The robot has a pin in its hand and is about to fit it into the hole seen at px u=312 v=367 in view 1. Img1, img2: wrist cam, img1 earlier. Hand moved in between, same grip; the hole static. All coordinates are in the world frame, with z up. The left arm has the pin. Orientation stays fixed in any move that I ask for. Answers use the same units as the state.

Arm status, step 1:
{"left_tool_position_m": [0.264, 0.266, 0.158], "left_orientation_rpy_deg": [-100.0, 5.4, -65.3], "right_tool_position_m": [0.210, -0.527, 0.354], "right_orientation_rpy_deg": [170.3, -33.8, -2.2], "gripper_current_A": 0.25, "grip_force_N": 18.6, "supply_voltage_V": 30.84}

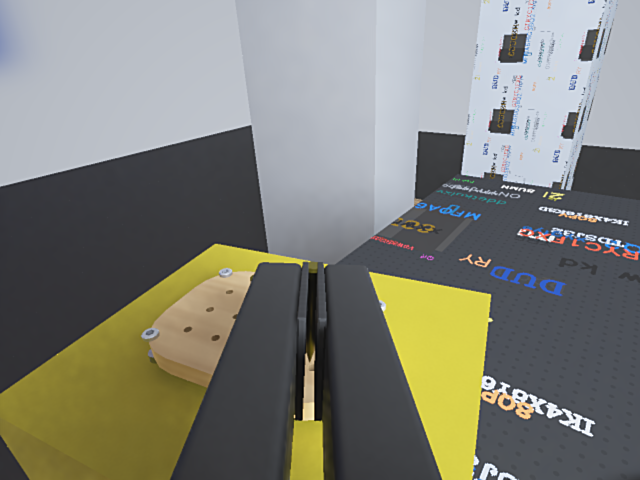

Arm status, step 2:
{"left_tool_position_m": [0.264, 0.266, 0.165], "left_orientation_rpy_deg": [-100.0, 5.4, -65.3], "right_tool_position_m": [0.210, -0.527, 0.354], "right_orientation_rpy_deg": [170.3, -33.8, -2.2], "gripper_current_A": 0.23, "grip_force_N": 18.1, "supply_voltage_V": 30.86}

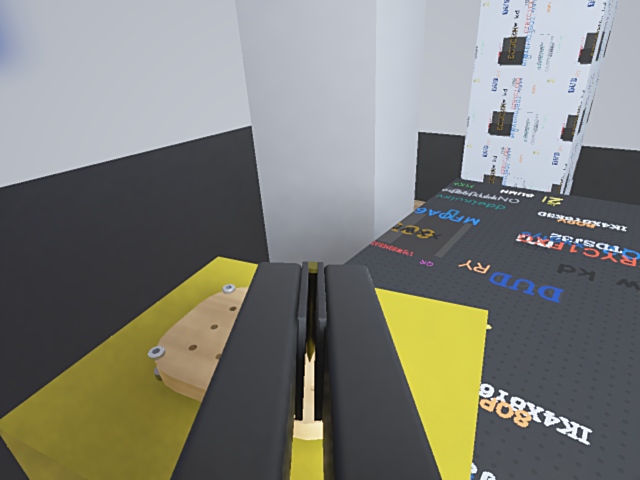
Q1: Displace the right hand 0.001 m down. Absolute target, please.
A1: [0.210, -0.527, 0.353]
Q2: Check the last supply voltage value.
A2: 30.86 V
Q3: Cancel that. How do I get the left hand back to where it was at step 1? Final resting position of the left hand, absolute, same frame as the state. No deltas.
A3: [0.264, 0.266, 0.158]
